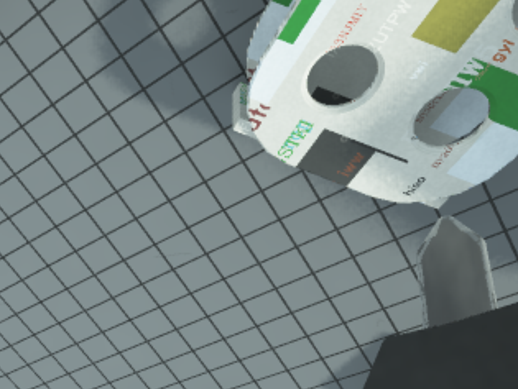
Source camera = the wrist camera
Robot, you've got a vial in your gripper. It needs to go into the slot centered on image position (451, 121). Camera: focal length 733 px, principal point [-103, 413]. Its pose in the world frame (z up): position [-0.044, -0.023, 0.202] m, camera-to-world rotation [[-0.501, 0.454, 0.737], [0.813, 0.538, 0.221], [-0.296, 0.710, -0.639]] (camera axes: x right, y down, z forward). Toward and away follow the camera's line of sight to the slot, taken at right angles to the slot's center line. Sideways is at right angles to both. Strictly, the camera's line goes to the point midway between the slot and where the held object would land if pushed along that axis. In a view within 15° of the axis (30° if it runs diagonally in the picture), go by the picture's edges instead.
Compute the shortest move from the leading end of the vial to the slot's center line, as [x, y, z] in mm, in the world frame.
[-3.7, 8.1, 0.0]

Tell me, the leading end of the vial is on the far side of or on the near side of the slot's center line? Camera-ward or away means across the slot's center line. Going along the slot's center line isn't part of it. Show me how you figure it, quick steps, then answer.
Tip at [445, 221], slot at [451, 121]
Gap along the axis ≈ 43.6 mm
Pushed straight in, it lands at [408, 110]
Its miss has a component of 27.5 px to the near side
Scale that way ≈ 4.16 px/mm
Offset = 27.5 / 4.16 = 6.6 mm
=> Near side

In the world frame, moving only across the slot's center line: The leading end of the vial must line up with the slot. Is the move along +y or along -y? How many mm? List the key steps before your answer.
Move right ≈ 6.0 mm, along [-0.95, 0.30, 0.00]
Move to the far side ≈ 6.6 mm, along [0.30, 0.95, 0.00]
y: 6.0 × 0.3 + 6.6 × 0.95 = 8.1 mm
=> +y, 8.1 mm

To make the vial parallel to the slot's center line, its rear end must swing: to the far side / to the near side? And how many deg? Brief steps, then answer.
Tip at [445, 221]
20 mm back along its center line: [457, 300]
If it were straight, that would be at [468, 290]
The difference has a component of 6.8 px to the far side
At about 4.89 px/mm, that's 6.8 / 4.89 = 1.4 mm
Its rear end leans asin(1.4 / 20) = 4° that way, so its tip points to the near side
=> Near side, 4°

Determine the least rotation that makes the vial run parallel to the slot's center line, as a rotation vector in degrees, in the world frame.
[2, -6, 0]

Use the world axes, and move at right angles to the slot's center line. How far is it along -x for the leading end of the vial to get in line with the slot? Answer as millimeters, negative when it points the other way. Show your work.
Move right ≈ 6.0 mm, along [-0.95, 0.30, 0.00]
Move to the far side ≈ 6.6 mm, along [0.30, 0.95, 0.00]
x: 6.0 × -0.95 + 6.6 × 0.3 = -3.7 mm
=> +3.7

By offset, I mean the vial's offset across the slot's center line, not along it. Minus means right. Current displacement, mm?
6.0 mm

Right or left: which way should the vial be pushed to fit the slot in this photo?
It should be pushed to the right.
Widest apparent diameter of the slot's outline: 81 px
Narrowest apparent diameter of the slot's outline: 54 px
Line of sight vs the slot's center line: 29°
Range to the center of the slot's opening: 20.4 cm
